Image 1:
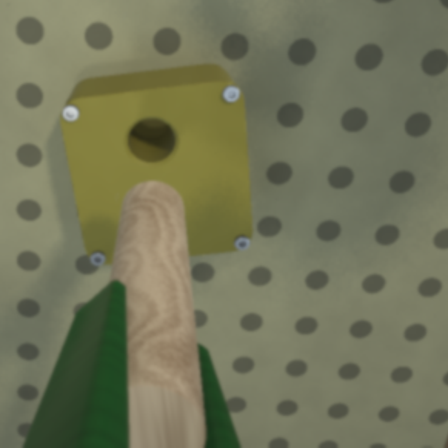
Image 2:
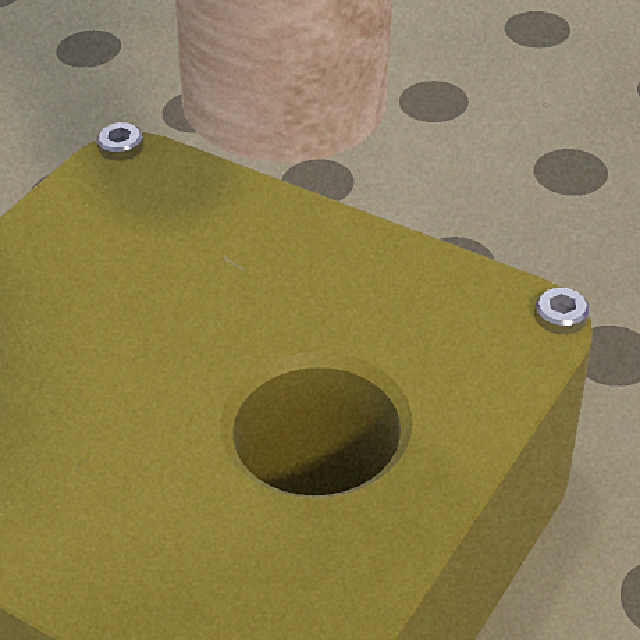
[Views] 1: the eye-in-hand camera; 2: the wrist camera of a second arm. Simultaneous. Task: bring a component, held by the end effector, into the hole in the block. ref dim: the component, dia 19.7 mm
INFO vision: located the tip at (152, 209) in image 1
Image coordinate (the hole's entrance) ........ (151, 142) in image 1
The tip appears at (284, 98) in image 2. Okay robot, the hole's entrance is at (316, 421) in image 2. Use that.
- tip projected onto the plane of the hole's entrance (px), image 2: (303, 409)
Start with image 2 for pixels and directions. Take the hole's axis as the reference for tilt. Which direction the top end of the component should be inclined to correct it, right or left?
It should be inclined to the left.
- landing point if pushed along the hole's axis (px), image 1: (150, 147)
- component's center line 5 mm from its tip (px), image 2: (284, 54)
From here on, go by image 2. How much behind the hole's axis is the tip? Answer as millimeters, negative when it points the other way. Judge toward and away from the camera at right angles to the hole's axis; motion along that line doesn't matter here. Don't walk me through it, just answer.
2
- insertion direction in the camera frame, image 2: [0.04, 0.67, 0.74]
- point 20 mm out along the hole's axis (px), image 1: (152, 164)
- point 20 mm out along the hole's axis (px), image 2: (310, 301)
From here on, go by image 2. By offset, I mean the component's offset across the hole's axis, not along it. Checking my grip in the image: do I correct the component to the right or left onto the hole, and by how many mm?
Right, 1 mm
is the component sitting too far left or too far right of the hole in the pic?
too far left
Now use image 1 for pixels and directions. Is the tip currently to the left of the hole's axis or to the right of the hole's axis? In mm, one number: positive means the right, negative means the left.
-1
